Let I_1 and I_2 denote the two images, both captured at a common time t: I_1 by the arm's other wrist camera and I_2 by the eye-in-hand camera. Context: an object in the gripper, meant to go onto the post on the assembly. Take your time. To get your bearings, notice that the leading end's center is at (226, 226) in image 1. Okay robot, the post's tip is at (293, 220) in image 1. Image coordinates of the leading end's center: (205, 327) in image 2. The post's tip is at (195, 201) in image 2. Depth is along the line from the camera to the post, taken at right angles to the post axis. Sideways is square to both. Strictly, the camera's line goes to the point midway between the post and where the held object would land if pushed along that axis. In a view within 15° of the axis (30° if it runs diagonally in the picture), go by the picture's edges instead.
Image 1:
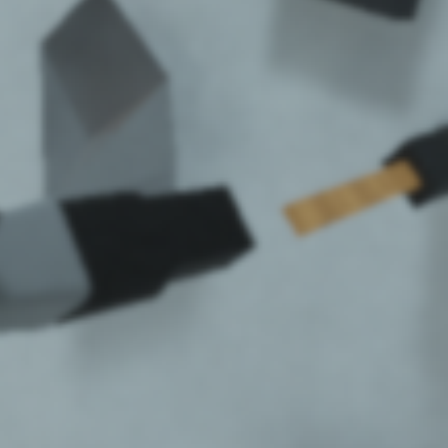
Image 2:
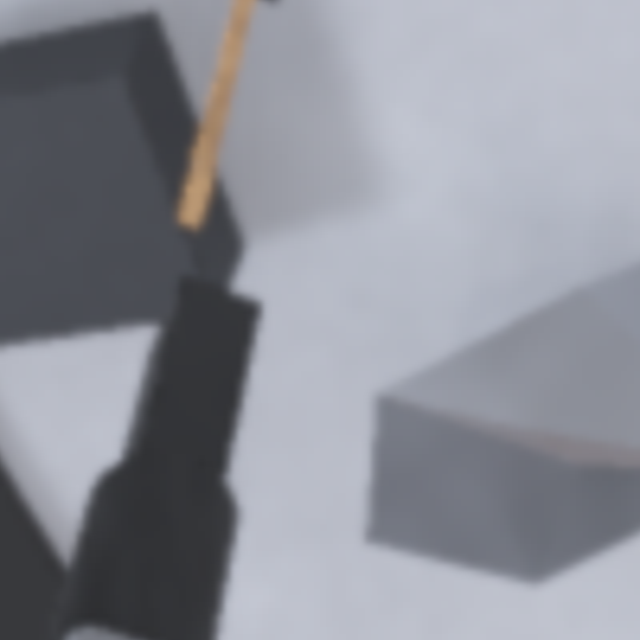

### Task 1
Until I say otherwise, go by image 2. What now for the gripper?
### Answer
Tilt the object's rear end 5° toward the viewer, pivoting on its leading end. Twist it 6° anticlockwise, as seen from its rear end. Move the object 3 mm to the left and 5 mm toward the viewer. Then slide it straight on.
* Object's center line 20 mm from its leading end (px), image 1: (150, 241)
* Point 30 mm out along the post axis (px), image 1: (194, 259)
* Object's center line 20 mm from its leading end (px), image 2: (168, 486)
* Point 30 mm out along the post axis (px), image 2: (148, 407)
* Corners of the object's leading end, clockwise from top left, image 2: (184, 270), (265, 300), (225, 381), (147, 352)
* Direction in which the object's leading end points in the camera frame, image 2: [-0.02, -0.60, 0.80]
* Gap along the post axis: 12 mm
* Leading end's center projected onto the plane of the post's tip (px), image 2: (221, 247)
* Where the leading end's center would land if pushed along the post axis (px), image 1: (265, 212)
